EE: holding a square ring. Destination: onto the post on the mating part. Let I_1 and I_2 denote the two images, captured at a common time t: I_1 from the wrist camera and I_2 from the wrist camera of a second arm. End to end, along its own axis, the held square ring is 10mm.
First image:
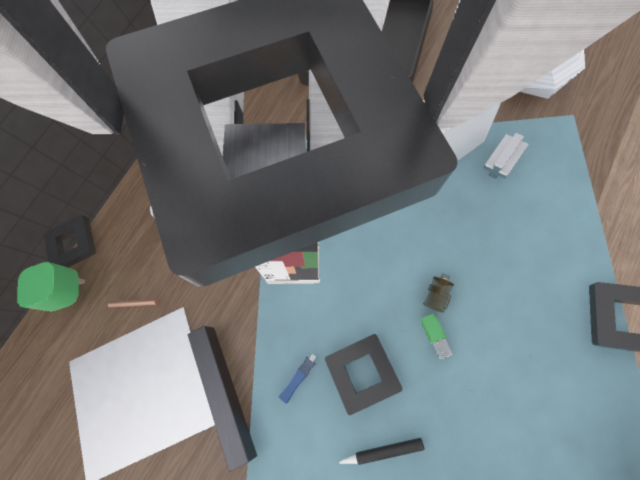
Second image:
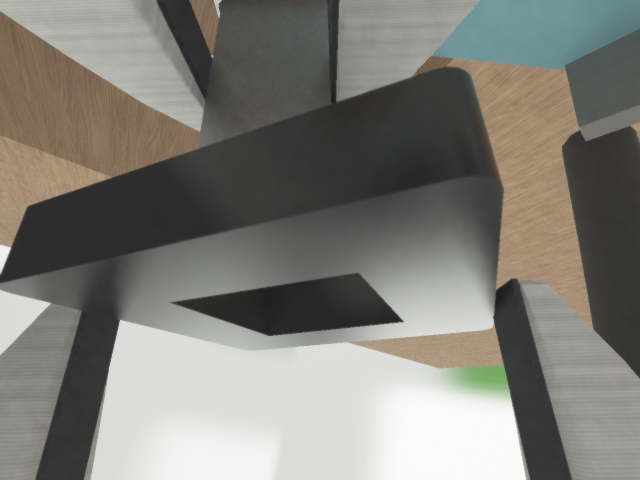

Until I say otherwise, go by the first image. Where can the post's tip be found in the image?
(263, 159)

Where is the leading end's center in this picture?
(277, 132)

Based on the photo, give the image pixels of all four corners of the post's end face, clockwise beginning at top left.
(224, 124), (304, 122), (304, 196), (219, 197)

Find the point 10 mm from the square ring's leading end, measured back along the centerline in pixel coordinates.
(271, 102)

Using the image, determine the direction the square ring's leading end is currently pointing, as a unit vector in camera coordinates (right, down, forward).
[0.01, 0.30, 0.95]

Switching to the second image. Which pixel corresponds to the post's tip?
(274, 192)

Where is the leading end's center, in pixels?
(301, 250)

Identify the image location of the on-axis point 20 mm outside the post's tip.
(268, 302)

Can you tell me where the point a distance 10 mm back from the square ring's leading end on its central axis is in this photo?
(301, 310)

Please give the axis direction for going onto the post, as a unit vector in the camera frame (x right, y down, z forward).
[-0.02, -0.90, 0.43]

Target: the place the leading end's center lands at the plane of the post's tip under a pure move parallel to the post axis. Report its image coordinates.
(301, 191)

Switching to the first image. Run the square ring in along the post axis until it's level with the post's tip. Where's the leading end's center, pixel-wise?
(283, 158)

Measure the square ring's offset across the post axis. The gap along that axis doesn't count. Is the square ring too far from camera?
No

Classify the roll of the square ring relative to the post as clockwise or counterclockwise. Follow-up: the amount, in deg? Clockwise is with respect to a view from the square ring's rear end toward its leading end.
counterclockwise, 21.5°

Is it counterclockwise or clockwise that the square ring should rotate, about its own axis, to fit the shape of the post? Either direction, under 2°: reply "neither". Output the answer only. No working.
clockwise

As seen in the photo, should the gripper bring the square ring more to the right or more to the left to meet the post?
It should bring it more to the left.

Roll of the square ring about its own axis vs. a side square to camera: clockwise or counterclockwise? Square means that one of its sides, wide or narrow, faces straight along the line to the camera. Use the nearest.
counterclockwise

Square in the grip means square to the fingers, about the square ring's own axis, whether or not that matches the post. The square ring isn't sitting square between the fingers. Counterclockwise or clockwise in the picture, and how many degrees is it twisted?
Counterclockwise, 21.5°

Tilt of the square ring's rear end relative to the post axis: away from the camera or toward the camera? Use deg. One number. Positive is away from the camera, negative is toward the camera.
0.0

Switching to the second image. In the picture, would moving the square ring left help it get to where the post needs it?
Yes

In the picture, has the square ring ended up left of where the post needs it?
No
